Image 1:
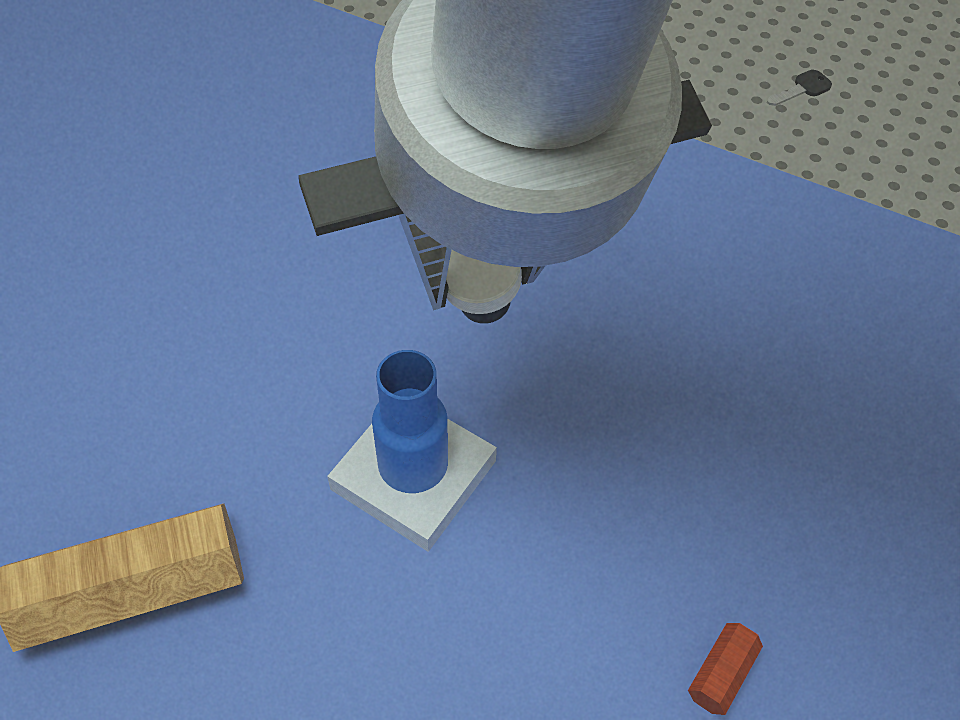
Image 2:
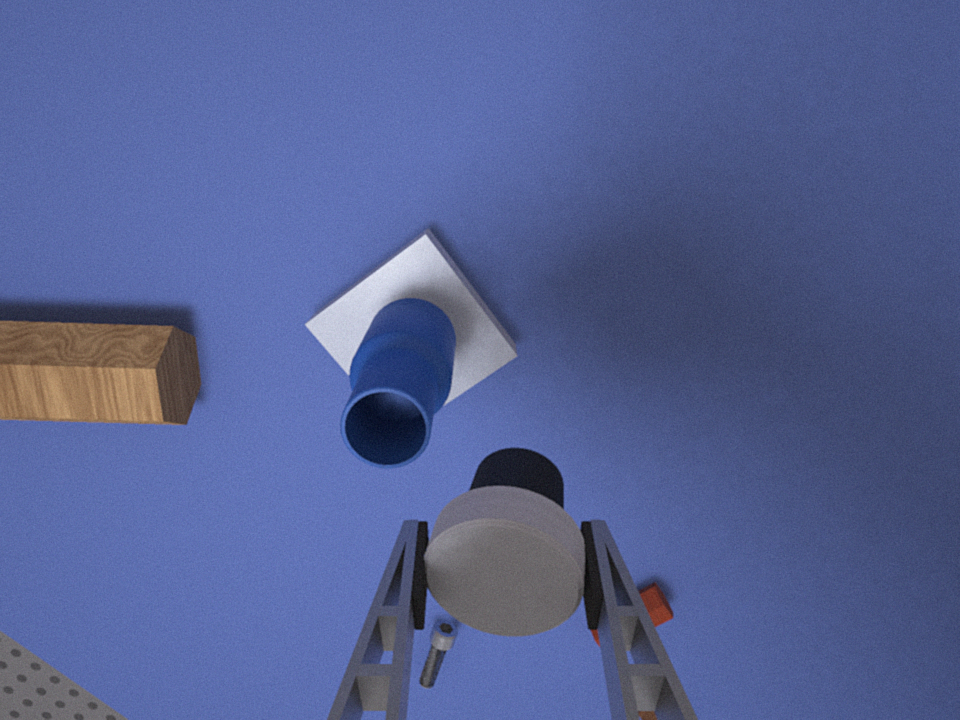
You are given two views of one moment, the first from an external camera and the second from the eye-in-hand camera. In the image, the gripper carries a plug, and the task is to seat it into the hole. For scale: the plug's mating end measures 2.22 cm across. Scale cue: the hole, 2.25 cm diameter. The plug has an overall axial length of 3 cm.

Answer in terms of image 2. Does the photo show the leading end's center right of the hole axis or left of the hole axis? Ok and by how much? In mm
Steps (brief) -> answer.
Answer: Leading end at (518, 483), hole at (385, 429)
Gap along the axis ≈ 32.2 mm
Pushed straight in, it lands at (512, 422)
Its miss has a component of 125.7 px right
Scale that way ≈ 3.63 px/mm
Offset = 125.7 / 3.63 = 34.6 mm
Answer: 34.6 mm right
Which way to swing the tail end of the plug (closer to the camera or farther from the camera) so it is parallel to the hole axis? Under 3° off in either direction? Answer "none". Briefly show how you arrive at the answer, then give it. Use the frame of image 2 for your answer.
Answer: Leading end at (518, 483)
20 mm back along its center line: (507, 547)
If it were straight, that would be at (524, 536)
The difference has a component of 13.7 px farther from the camera
At about 4.18 px/mm, that's 13.7 / 4.18 = 3.3 mm
Its tail end leans asin(3.3 / 20) = 9° that way, so its leading end points closer to the camera
Answer: Closer
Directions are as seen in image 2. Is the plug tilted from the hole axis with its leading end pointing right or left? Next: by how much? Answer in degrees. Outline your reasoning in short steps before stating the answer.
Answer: Leading end at (518, 483)
20 mm back along its center line: (507, 547)
If it were straight, that would be at (524, 536)
The difference has a component of 14.7 px left
At about 4.93 px/mm, that's 14.7 / 4.93 = 3.0 mm
Its tail end leans asin(3.0 / 20) = 9° that way, so its leading end points right
Answer: 9° right
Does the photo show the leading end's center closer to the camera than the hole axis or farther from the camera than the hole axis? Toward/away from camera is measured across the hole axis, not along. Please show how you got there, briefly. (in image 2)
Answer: Image 2: leading end at (518, 483), hole at (385, 429)
Image 1: leading end at (485, 300), hole at (406, 373)
Let g be the gap along the axis, d the offset away from image 2's camera, and s the offset to the right in image 2
s ≈ 34.6 mm
In image 2 it looks 3.7 mm out along the axis: 0.46 g + 0.87 d - 0.18 s = 3.7
In image 1 it looks 26.9 mm out along the axis: 0.55 g - 0.82 d + 0.12 s = 26.9
Solving: g = 32.6 mm, d = -5.8 mm
Answer: Closer
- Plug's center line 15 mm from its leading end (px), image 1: (481, 282)
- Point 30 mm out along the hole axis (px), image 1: (403, 331)
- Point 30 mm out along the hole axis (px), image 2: (368, 487)
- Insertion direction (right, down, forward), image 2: [0.00, -0.35, 0.94]
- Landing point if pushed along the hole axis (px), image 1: (483, 346)
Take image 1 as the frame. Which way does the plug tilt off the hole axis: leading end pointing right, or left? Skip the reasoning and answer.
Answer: Right
